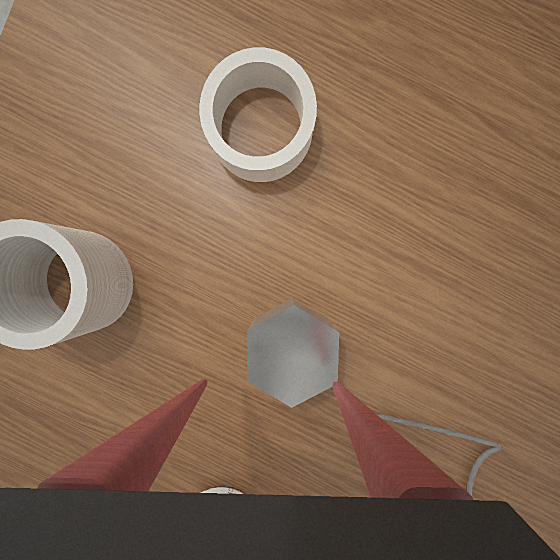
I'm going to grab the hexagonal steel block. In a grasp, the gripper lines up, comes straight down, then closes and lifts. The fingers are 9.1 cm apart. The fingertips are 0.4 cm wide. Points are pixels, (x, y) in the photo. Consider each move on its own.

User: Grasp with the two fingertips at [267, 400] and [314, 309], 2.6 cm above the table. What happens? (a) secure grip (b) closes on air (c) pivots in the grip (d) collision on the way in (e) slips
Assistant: a

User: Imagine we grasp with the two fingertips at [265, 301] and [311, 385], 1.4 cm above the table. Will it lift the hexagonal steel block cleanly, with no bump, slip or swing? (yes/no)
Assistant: yes
